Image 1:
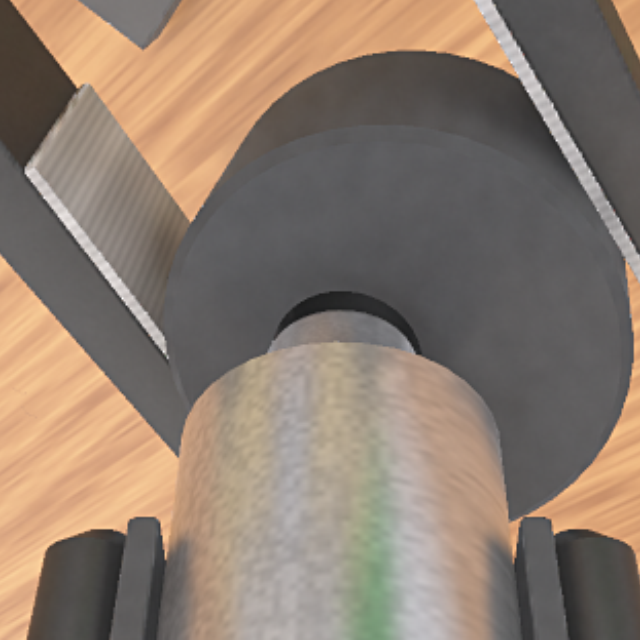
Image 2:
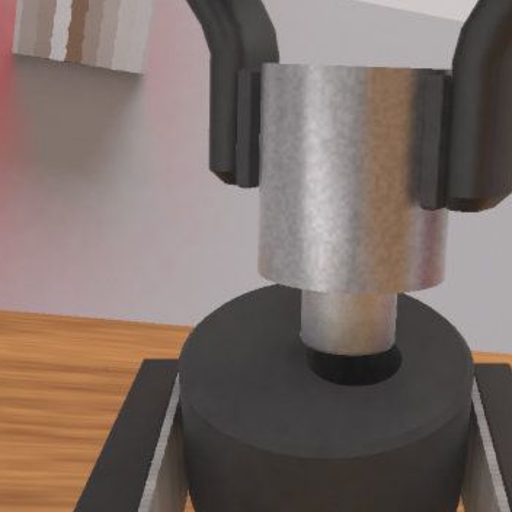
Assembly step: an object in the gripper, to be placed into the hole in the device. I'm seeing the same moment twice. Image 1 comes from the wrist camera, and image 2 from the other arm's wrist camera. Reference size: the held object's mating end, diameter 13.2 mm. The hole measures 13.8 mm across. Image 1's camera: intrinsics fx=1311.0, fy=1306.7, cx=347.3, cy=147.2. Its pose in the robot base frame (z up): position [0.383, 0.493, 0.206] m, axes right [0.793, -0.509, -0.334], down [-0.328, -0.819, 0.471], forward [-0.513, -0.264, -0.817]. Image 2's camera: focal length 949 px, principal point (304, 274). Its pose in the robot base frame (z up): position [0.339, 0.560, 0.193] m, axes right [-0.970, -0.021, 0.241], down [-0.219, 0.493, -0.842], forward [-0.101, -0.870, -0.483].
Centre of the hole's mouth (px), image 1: (346, 358)
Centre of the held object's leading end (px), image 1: (341, 361)
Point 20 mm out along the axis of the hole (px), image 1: (308, 489)
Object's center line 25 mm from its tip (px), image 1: (339, 615)
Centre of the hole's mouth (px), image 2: (353, 356)
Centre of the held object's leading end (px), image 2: (347, 342)
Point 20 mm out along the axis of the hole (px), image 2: (357, 235)
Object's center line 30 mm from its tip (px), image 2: (356, 126)
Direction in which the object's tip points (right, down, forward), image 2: [-0.03, 0.98, 0.22]
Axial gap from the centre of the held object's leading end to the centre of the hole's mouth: 3.7 mm
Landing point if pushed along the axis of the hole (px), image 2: (346, 363)
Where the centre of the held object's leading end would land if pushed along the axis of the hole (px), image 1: (347, 340)
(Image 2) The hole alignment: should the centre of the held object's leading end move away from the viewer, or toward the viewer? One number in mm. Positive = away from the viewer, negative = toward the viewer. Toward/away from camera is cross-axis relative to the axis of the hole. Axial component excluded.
1.6
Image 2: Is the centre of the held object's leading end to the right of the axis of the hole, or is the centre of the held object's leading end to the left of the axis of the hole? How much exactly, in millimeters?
Left, 1.0 mm
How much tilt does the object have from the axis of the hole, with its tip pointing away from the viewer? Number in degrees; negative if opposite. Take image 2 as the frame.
-19
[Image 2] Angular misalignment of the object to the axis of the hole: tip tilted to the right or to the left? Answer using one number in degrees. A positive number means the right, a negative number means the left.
-1
